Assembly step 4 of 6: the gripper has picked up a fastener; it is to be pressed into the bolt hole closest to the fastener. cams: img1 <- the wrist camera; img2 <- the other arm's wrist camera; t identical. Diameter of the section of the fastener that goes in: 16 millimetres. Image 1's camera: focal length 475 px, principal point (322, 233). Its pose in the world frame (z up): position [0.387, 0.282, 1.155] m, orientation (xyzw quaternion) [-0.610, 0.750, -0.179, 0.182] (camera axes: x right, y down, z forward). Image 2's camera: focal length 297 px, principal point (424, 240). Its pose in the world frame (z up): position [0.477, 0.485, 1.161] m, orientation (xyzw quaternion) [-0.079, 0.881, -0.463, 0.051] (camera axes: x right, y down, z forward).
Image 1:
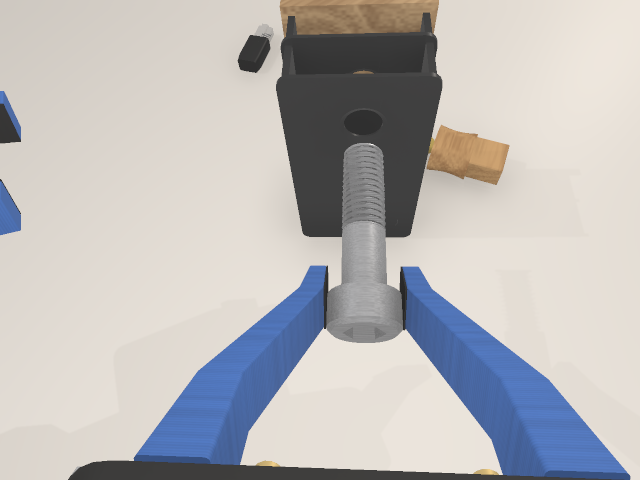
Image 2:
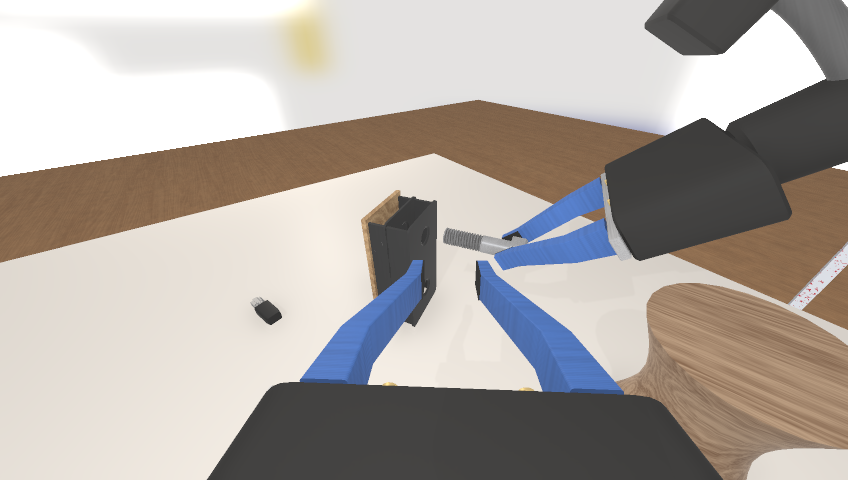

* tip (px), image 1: (363, 154)
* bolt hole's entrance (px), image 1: (363, 125)
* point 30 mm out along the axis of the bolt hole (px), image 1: (363, 182)
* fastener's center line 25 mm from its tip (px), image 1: (363, 208)
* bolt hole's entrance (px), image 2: (425, 236)
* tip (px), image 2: (445, 235)
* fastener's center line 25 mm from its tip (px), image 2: (471, 241)
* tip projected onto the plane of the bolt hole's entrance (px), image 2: (425, 230)
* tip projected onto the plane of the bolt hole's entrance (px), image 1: (363, 115)
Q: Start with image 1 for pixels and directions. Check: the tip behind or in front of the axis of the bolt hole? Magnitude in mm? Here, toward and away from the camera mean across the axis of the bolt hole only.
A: in front, 6 mm
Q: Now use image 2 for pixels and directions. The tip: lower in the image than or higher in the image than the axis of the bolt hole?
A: higher
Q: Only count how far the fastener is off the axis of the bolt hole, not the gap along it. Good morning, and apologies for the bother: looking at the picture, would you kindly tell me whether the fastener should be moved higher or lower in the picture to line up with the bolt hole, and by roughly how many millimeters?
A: Lower, by 5 mm
